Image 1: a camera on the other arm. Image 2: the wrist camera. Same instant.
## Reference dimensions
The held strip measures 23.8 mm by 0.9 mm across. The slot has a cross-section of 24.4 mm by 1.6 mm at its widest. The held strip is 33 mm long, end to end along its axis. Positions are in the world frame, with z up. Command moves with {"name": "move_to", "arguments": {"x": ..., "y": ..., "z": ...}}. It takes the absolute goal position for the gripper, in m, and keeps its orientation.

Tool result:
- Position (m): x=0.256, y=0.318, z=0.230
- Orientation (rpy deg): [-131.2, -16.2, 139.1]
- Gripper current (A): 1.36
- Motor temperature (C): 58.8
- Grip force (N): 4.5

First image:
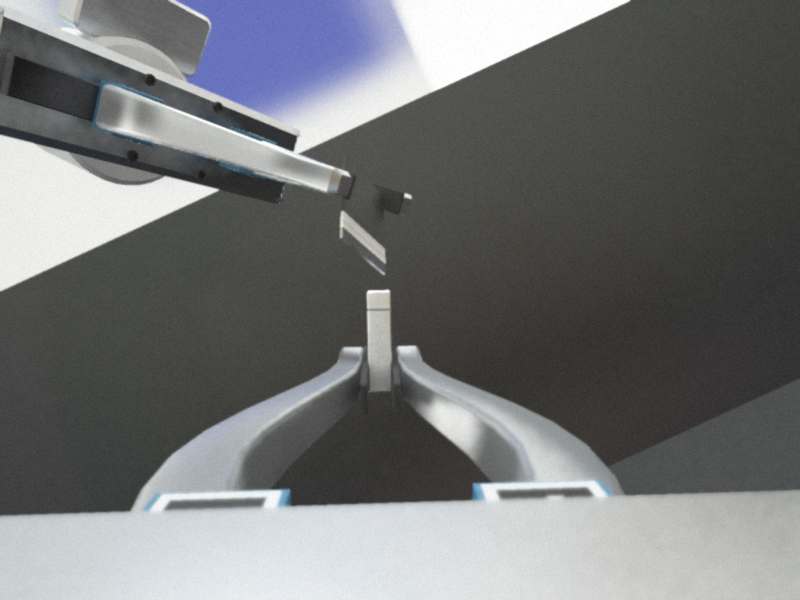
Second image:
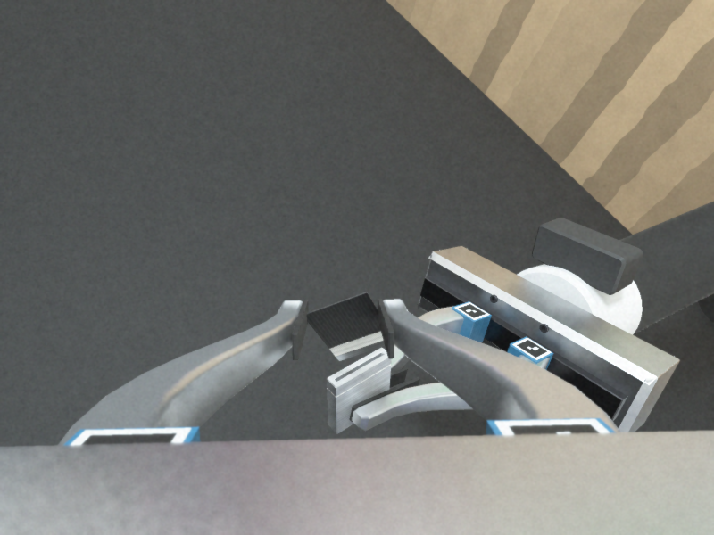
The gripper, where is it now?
x=0.256, y=0.318, z=0.230

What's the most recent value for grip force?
4.5 N
